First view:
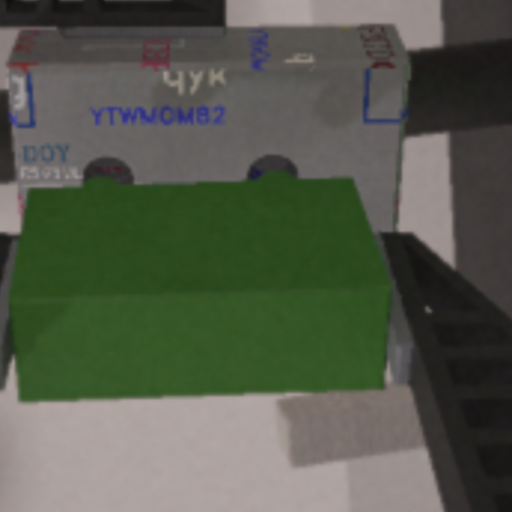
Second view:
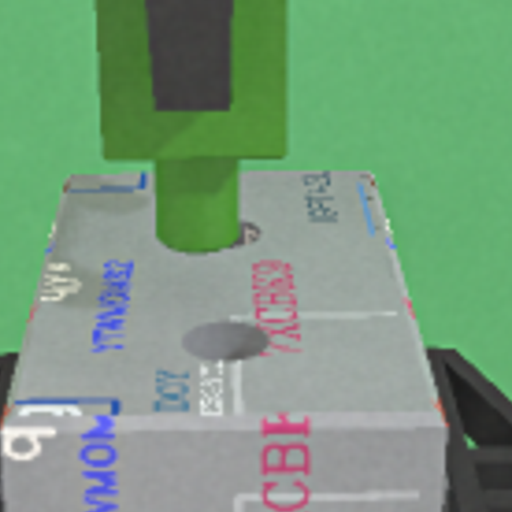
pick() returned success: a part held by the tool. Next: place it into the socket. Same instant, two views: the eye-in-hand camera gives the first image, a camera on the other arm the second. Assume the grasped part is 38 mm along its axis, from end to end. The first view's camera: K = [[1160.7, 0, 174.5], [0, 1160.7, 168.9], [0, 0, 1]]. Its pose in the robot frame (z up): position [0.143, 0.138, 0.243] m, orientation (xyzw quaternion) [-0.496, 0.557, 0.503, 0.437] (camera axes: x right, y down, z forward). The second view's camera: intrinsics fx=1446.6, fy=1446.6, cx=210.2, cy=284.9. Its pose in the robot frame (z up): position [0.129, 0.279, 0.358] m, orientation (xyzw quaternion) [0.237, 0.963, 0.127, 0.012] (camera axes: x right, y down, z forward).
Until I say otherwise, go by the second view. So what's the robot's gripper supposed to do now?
Tilt the part's tail end 2.8° toward the viewer, pivoting on its leading end. Move the part 2.3 mm to the right. Then slide it straight in.
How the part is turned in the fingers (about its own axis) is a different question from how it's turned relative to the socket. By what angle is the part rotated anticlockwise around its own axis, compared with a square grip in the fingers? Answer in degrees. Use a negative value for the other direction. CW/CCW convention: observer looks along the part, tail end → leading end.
0.0
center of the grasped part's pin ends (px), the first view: (188, 193)
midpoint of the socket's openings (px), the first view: (190, 179)
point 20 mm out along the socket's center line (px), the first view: (188, 245)
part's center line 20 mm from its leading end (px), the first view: (194, 266)
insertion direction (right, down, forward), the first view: [0.02, -0.45, 0.89]
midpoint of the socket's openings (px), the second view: (224, 282)
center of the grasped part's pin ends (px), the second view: (199, 195)
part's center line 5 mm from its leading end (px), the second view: (198, 145)
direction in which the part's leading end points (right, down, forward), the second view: [0.01, 0.93, 0.37]
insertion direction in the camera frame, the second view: [0.02, 0.91, 0.42]
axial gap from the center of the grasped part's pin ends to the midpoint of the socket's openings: 9.2 mm
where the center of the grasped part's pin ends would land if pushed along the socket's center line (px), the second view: (201, 283)
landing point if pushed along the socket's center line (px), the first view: (189, 165)
